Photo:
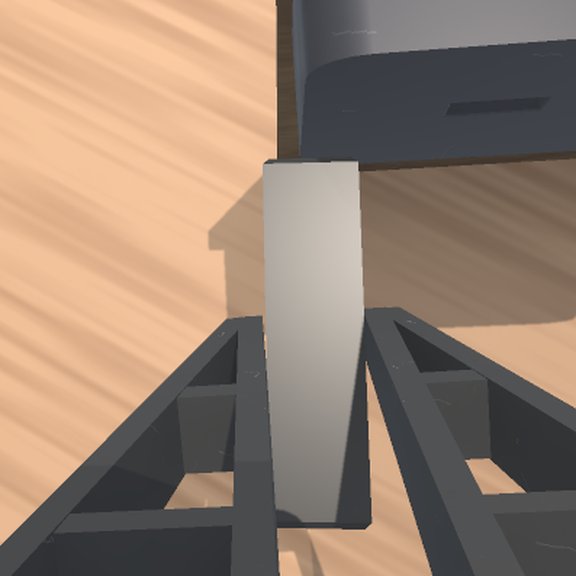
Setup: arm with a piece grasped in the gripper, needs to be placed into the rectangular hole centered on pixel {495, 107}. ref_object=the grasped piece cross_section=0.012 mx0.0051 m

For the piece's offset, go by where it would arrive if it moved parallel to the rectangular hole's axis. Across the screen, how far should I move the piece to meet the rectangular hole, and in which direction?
24.8 mm to the right

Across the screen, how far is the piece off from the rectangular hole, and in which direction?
24.8 mm to the left

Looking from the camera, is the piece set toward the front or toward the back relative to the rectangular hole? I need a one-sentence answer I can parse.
It is set toward the front.

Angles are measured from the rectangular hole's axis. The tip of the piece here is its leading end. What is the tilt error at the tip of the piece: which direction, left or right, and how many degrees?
Right, 2°
